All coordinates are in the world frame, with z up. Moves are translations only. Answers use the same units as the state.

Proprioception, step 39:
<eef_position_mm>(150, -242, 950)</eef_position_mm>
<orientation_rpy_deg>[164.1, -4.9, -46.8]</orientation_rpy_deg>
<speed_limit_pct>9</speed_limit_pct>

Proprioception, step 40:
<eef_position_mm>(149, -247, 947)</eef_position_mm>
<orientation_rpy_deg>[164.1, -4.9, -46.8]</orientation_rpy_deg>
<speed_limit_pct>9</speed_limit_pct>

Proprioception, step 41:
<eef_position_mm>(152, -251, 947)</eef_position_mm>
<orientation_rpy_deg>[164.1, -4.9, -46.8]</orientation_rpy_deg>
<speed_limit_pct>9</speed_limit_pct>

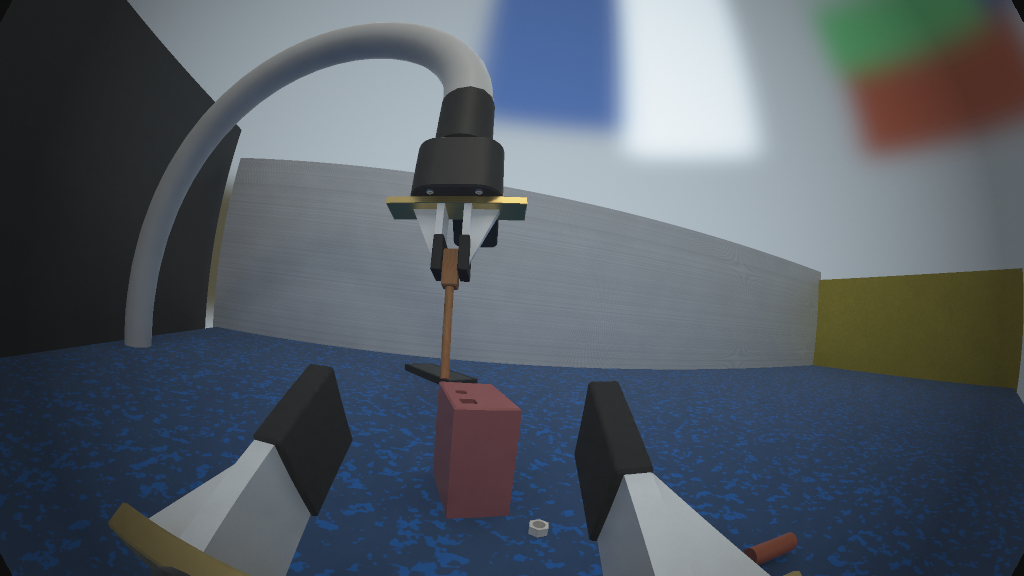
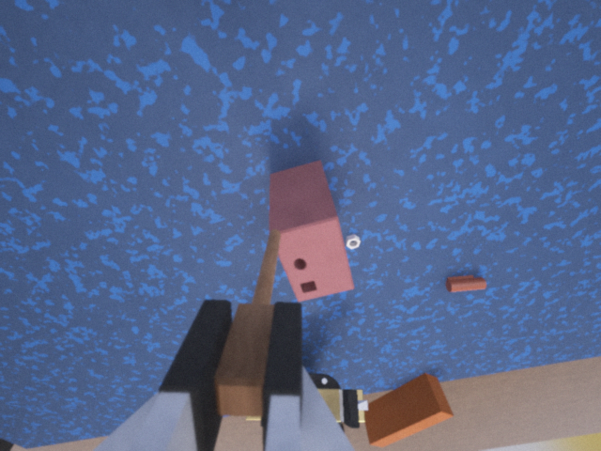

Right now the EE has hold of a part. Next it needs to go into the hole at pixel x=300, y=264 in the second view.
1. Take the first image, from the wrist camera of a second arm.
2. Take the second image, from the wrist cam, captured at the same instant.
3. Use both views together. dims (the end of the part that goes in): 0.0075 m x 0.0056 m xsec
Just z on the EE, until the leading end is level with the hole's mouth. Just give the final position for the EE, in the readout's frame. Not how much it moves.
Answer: (152, -251, 945)
